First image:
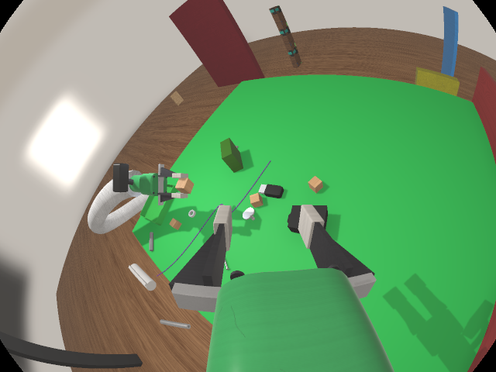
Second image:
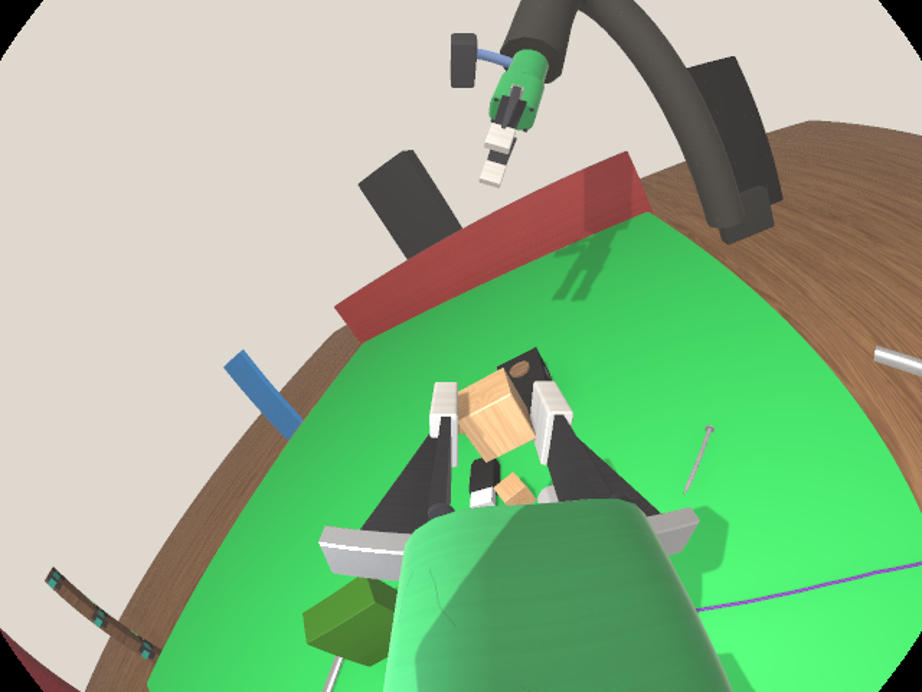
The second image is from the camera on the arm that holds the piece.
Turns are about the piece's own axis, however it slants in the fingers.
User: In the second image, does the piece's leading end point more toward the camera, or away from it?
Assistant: away
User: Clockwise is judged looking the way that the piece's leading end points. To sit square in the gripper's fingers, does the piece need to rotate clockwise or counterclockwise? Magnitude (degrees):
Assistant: clockwise, 31 degrees
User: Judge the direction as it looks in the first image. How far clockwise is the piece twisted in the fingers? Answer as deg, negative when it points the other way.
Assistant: 31
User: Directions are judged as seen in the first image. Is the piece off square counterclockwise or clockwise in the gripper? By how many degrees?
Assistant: clockwise, 31 degrees
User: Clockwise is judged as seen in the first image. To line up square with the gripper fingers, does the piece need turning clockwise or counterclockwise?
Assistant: counterclockwise
